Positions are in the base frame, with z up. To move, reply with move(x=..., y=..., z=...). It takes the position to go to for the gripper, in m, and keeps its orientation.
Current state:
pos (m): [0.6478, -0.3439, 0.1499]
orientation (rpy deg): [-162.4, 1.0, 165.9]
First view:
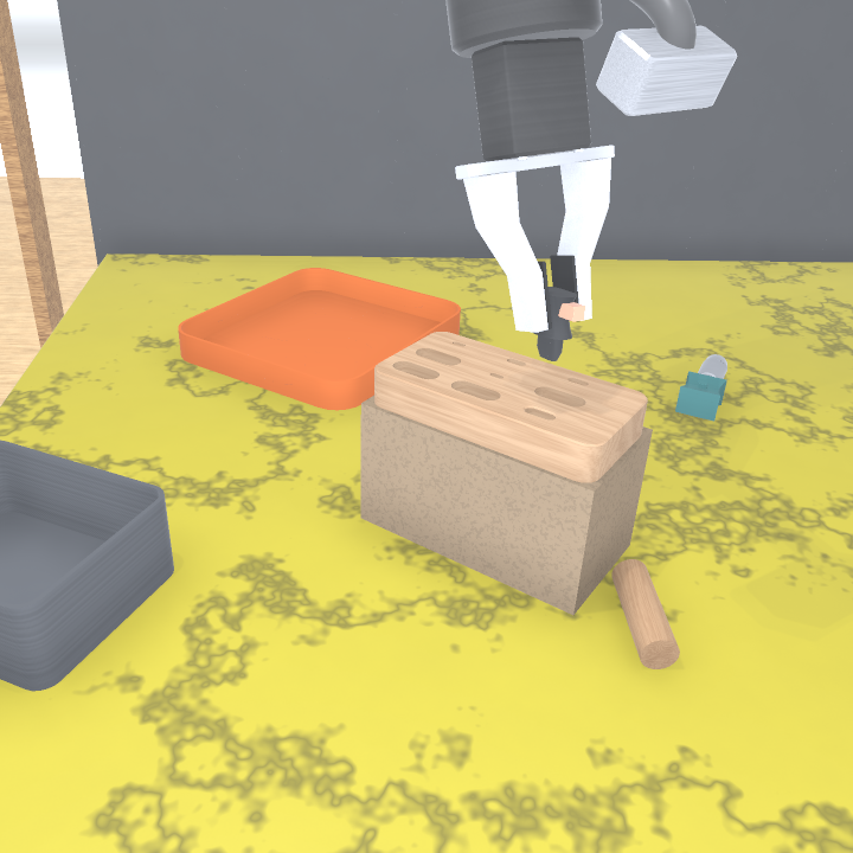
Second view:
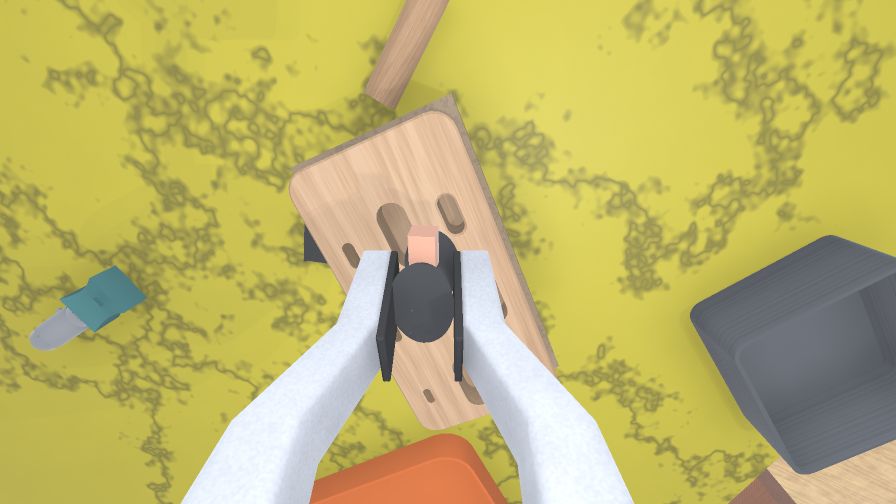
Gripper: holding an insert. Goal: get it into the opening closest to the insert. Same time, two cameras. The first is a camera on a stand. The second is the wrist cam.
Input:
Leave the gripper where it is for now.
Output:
move(x=0.6478, y=-0.3439, z=0.1499)
